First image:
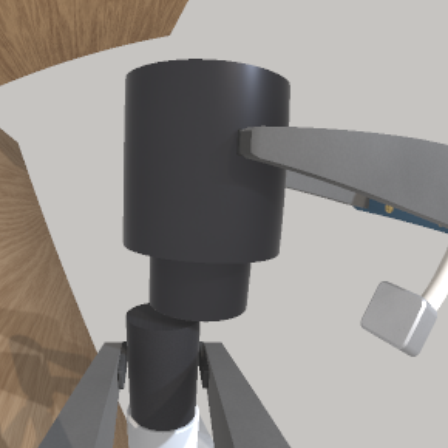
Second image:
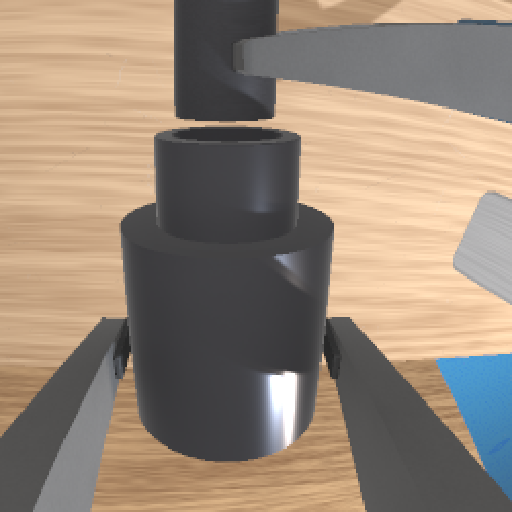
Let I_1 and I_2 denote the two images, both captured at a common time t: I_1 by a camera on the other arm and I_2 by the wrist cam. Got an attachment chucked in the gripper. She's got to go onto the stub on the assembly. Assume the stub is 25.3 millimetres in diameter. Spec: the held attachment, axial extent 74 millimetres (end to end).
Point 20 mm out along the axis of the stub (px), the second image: [224, 190]
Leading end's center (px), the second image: [227, 133]
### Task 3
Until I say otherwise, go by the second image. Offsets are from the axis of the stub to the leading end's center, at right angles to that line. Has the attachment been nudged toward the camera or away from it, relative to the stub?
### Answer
Toward it
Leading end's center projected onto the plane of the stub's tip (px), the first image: [197, 310]
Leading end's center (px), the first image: [197, 302]
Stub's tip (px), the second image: [225, 115]
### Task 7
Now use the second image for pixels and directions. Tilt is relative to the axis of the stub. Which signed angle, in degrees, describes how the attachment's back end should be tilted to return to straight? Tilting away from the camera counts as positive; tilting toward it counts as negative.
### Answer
+2°
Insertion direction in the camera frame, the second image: [0.01, -0.90, -0.44]
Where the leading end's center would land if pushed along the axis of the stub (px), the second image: [227, 121]
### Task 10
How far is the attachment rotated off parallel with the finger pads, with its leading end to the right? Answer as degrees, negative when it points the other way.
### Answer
0
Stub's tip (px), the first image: [163, 314]
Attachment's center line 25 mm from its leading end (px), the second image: [226, 236]
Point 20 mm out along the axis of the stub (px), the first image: [163, 257]
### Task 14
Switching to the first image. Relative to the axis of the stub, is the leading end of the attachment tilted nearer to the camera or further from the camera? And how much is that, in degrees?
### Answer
Nearer, 1°
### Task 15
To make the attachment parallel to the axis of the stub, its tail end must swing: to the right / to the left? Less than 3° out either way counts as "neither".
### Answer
neither
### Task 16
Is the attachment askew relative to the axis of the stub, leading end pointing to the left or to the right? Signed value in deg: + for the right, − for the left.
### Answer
-1
